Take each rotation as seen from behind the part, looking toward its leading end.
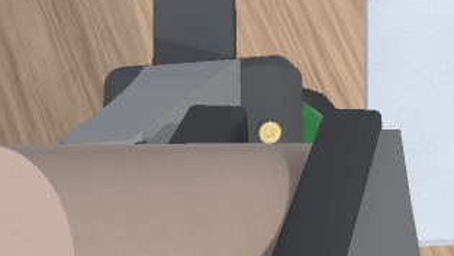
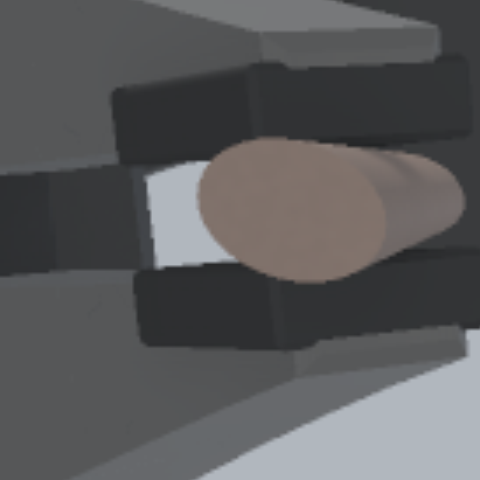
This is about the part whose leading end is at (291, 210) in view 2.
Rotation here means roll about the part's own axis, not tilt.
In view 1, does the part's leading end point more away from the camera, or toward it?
away
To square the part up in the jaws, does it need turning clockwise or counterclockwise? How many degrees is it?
clockwise, 19.7°
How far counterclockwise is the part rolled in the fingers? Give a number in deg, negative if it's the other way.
+19.7
